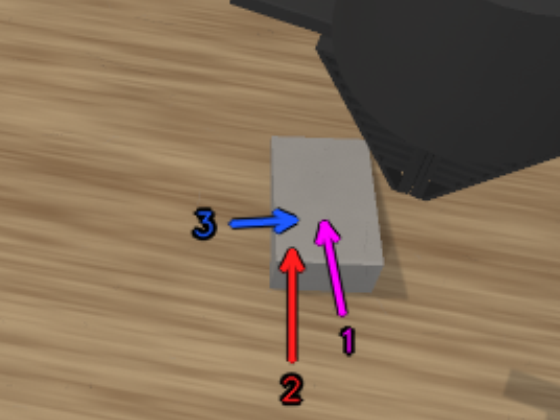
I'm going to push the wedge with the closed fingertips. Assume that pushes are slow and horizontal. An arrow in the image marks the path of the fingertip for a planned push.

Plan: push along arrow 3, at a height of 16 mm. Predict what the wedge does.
It slides along with almost no turn.
